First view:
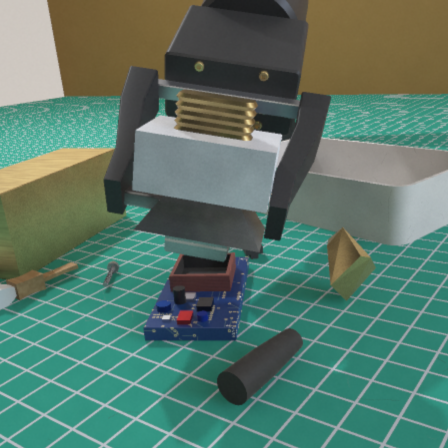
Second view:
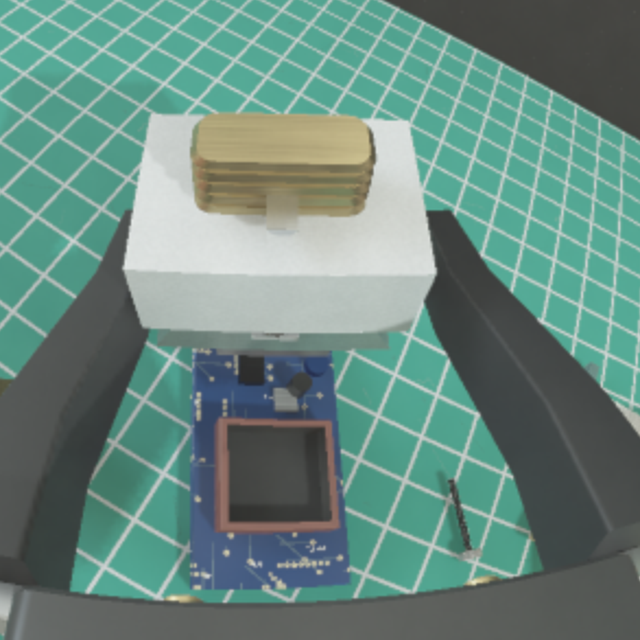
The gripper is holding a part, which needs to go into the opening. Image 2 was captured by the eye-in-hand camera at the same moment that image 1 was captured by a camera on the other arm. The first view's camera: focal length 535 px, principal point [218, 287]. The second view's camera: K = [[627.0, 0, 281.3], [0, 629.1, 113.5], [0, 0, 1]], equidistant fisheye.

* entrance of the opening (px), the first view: [203, 263]
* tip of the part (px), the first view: [200, 245]
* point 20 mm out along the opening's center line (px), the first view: [200, 228]
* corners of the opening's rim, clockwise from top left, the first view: [182, 254], [231, 253], [225, 273], [173, 274]
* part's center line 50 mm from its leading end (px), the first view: [213, 134]
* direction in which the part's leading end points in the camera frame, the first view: [-0.12, 0.88, 0.46]
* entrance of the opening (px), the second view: [279, 473]
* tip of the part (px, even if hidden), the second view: [272, 309]
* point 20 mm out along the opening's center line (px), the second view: [299, 458]
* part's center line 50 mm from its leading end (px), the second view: [280, 191]
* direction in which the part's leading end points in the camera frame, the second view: [-0.04, 0.70, 0.71]
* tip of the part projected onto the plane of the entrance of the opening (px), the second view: [253, 345]
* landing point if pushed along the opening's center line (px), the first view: [204, 294]
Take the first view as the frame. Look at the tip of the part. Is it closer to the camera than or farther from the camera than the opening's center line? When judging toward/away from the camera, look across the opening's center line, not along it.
closer
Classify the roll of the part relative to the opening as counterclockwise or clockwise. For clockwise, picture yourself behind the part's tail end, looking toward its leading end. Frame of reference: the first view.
clockwise
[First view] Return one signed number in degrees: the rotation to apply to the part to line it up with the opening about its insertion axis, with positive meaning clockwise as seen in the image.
-2
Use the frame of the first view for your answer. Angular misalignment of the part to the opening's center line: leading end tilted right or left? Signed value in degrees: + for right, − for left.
-11
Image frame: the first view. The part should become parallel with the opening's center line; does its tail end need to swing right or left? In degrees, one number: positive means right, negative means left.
-11
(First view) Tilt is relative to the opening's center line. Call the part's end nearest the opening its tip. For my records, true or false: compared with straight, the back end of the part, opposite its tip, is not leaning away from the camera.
True
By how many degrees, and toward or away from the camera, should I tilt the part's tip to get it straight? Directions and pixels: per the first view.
3 degrees, toward the camera.
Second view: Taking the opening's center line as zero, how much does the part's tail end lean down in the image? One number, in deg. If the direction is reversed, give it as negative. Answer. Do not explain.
-1
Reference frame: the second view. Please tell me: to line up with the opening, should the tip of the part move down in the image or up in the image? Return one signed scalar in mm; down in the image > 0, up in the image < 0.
37.6
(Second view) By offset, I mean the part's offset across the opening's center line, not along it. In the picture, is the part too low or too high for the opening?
It's too high in the picture.
